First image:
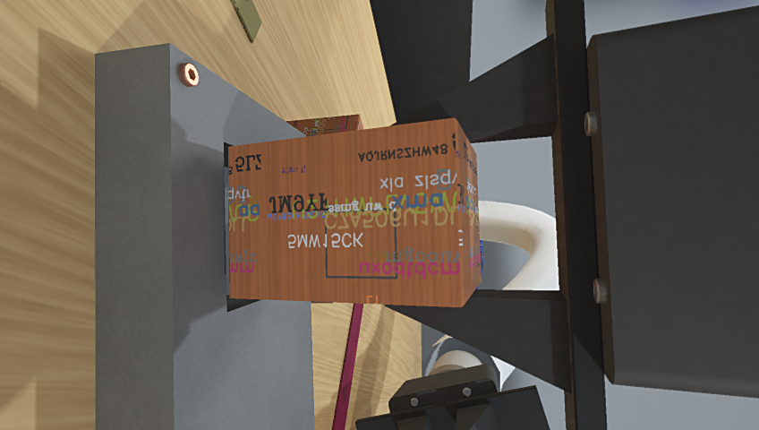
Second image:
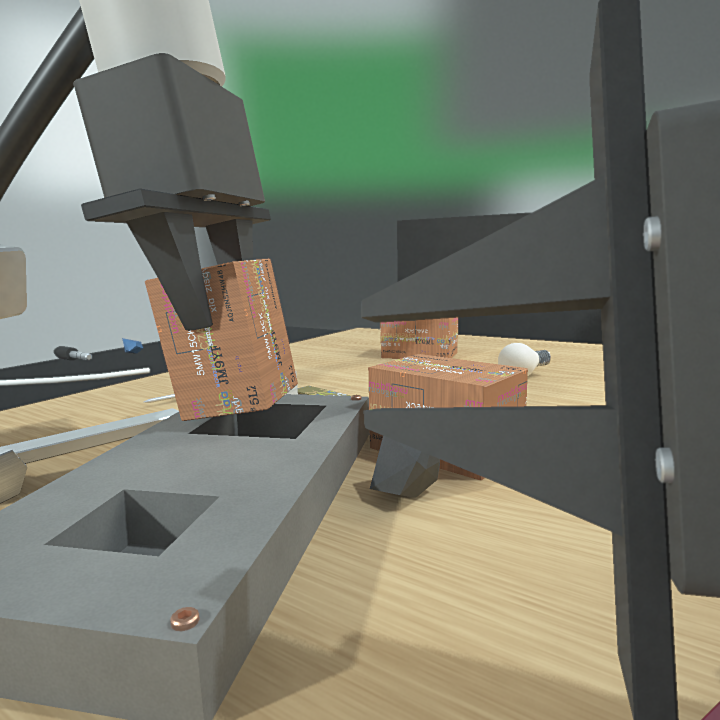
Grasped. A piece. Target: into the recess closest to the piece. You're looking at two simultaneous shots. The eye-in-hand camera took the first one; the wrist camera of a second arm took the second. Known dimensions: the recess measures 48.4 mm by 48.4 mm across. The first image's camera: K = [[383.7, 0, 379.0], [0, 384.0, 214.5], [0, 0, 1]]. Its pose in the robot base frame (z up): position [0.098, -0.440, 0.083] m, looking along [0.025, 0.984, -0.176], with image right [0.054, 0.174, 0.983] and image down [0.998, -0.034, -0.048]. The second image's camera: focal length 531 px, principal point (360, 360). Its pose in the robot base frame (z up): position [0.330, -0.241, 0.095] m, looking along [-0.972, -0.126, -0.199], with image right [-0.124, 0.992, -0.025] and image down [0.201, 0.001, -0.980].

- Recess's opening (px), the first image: (265, 227)
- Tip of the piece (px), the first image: (273, 223)
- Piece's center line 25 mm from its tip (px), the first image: (344, 220)
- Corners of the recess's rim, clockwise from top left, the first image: (223, 141), (291, 169), (294, 287), (226, 312)
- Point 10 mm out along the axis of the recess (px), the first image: (292, 225)
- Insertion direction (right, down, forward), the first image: [-0.98, 0.05, 0.18]
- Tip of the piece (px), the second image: (243, 402)
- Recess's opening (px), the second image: (262, 418)
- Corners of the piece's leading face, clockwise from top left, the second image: (183, 421), (224, 395), (296, 385), (267, 409)
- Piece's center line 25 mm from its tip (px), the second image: (230, 349)
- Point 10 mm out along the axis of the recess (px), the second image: (261, 397)
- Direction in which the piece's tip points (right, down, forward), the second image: [0.19, 0.97, 0.18]
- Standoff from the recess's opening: 7.3 mm
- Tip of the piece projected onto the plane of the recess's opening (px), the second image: (244, 417)
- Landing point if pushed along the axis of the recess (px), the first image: (251, 224)
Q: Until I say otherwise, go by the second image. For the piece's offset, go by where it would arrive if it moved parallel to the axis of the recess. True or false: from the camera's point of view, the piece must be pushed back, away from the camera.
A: False
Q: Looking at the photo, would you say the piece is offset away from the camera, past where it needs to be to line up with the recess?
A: Yes
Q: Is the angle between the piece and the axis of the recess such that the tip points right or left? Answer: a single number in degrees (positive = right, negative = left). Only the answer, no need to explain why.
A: 9
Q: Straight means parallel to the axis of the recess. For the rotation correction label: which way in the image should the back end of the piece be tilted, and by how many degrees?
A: Right, 9°
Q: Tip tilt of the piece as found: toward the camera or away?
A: As found, the tip is tilted 3° toward the camera.
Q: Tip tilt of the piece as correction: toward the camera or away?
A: As correction, the tip should be tilted 3° away from the camera.
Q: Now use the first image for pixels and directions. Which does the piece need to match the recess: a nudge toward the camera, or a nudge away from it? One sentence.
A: It needs a nudge away from the camera.
